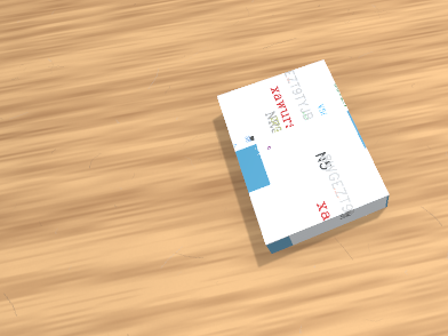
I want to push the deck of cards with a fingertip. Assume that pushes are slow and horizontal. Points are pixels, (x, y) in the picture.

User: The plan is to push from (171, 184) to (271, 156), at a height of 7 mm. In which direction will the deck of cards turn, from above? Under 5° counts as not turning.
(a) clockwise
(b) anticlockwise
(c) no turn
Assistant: c
